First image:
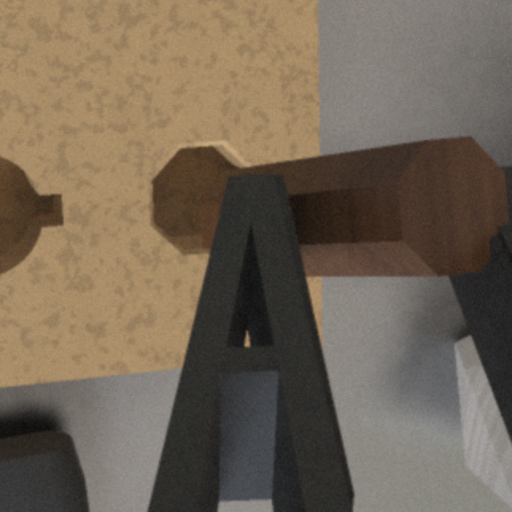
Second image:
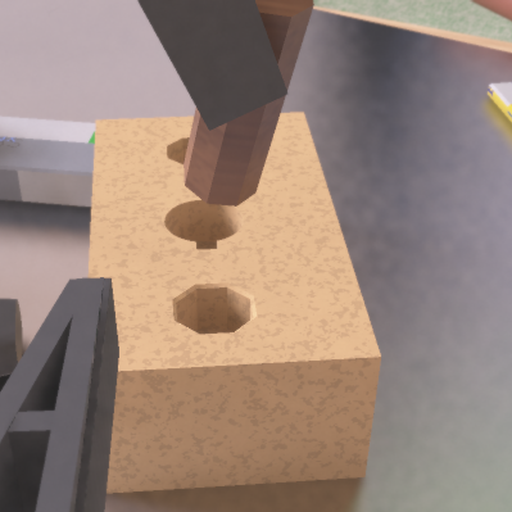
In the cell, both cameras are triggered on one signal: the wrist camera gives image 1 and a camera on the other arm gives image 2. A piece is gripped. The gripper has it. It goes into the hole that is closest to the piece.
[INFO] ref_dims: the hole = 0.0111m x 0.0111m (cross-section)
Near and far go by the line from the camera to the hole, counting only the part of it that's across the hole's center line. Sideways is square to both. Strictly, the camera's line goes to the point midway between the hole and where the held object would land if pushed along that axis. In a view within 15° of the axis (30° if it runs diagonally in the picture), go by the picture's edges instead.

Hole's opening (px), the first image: (204, 198)
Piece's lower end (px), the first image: (246, 221)
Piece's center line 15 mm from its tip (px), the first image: (340, 214)
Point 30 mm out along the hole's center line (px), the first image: (292, 250)
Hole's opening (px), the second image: (214, 307)
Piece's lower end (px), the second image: (219, 178)
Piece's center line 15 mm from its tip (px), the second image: (243, 89)
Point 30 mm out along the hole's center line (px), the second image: (211, 118)
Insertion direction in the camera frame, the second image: [0.00, 0.76, 0.65]
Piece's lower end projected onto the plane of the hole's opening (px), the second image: (220, 302)
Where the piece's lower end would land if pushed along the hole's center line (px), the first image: (192, 189)
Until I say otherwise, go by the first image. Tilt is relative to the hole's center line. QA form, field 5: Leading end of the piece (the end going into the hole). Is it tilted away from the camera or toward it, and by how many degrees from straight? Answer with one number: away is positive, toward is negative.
-7°
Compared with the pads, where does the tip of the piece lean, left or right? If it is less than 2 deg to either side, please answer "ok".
Left
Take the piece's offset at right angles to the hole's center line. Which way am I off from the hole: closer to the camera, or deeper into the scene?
Closer to the camera.
